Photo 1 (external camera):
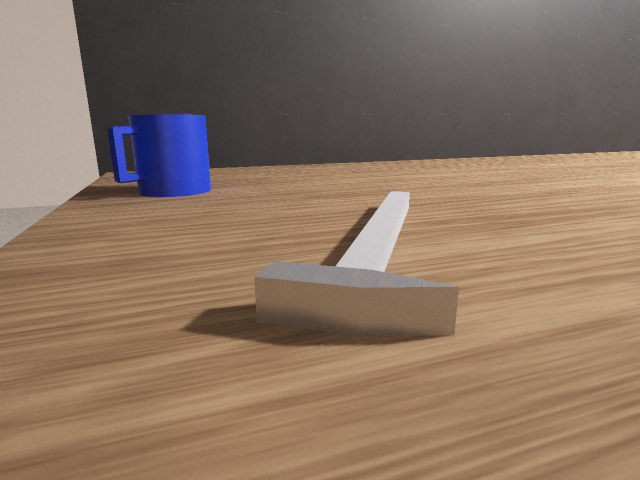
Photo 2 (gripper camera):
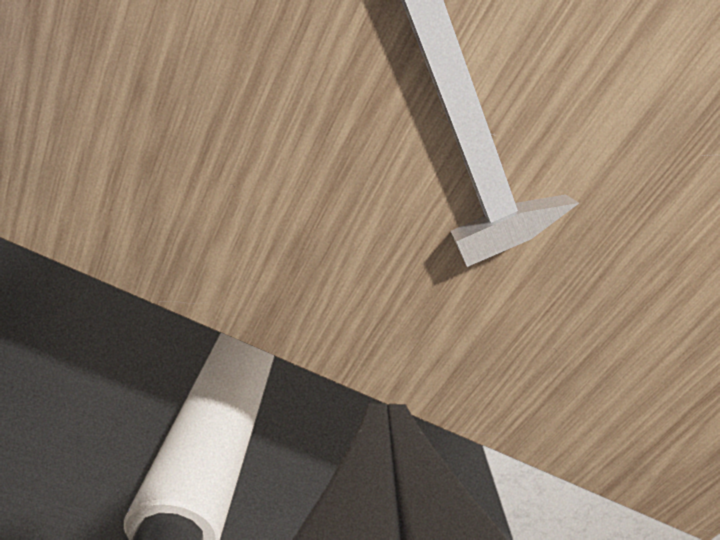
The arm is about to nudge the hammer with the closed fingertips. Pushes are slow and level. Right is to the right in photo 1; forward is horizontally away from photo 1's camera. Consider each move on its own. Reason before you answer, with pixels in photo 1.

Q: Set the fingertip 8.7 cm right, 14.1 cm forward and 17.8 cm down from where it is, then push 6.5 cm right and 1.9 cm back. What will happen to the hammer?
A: Center of mass: (348, 280)
Path: (356, 204) to (435, 207)
Looking along the push, its line passes 18.4 cm left of the center of mass.
Pushing on the left turns it clockwise.
Answer: It slides, and turns clockwise by about 15° (seen from above).

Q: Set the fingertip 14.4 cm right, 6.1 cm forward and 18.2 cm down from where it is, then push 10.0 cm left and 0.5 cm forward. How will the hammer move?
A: Center of mass: (348, 280)
Path: (447, 229) to (306, 229)
Looking along the push, its line passes 10.9 cm right of the center of mass.
Pushing on the right turns it counterclockwise.
Answer: It slides, and turns counterclockwise by about 30° (seen from above).

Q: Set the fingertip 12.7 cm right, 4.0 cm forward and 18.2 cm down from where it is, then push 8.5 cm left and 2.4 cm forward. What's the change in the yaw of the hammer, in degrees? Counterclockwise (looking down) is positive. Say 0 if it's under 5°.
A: Center of mass: (348, 280)
Path: (431, 237) to (303, 229)
Looking along the push, its line passes 9.7 cm right of the center of mass.
Pushing on the right turns it counterclockwise.
Answer: 34

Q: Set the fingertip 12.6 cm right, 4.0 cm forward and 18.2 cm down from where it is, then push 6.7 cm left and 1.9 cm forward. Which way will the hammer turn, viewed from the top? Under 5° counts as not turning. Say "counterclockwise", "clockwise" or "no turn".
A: Center of mass: (348, 280)
Path: (429, 238) to (327, 231)
Looking along the push, its line passes 9.7 cm right of the center of mass.
Pushing on the right turns it counterclockwise.
Answer: counterclockwise
